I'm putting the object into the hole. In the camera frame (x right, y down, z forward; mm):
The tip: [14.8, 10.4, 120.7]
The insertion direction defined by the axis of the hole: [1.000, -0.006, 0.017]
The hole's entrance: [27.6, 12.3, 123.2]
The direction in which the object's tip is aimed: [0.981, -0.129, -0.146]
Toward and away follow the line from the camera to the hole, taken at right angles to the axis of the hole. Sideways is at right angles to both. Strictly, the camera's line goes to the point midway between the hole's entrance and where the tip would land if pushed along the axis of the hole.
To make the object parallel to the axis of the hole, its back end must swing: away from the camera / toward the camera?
toward
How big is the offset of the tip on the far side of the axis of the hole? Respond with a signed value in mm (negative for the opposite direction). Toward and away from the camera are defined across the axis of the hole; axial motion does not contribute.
-2.4
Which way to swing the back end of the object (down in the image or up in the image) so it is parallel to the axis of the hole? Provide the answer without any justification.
up
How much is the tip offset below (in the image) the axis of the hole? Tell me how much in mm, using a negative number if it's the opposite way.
-1.8
